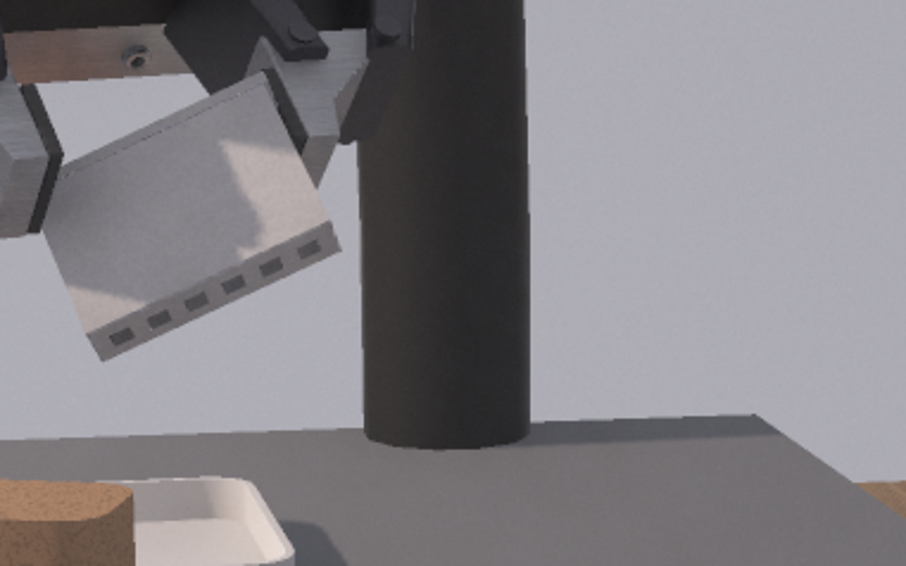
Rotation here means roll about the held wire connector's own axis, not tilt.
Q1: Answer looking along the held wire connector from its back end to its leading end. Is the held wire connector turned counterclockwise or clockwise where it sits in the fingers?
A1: Clockwise
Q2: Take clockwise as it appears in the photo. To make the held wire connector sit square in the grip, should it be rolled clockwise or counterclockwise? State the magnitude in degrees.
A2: Clockwise, 31 deg
